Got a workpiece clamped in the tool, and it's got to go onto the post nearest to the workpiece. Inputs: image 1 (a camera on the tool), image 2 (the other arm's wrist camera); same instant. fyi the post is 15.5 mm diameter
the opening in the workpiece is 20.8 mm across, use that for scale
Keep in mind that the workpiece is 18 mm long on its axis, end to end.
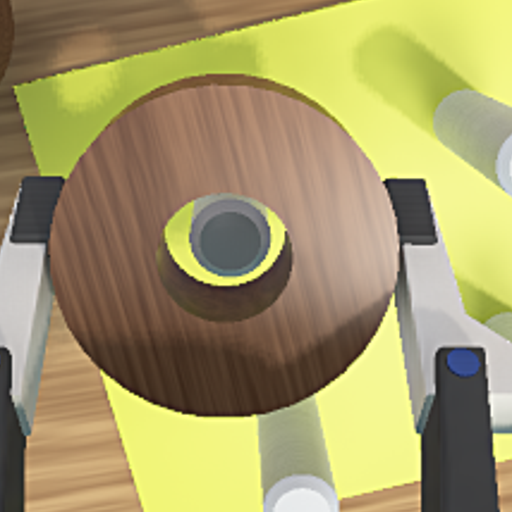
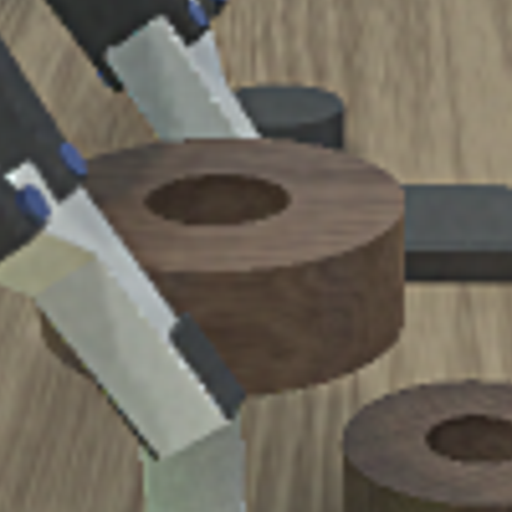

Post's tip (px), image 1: (230, 241)
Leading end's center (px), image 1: (225, 228)
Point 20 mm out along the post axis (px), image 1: (230, 274)
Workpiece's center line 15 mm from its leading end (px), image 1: (225, 253)
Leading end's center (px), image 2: (223, 320)
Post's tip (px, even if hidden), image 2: (188, 393)
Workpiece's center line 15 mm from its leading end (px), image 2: (218, 221)
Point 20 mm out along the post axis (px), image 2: (180, 267)
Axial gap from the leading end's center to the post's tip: 11.8 mm
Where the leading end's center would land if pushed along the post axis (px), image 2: (227, 393)
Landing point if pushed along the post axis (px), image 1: (225, 211)
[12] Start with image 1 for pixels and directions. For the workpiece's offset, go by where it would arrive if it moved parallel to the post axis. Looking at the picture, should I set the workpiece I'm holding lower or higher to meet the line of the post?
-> lower
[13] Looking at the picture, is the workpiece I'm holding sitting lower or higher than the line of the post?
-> higher
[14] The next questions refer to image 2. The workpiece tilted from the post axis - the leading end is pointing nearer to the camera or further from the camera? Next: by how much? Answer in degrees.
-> 0°
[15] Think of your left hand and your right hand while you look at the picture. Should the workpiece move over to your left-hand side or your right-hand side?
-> It should move over to the left-hand side.
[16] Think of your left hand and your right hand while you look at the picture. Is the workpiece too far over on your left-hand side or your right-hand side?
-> It's too far over on the right-hand side.
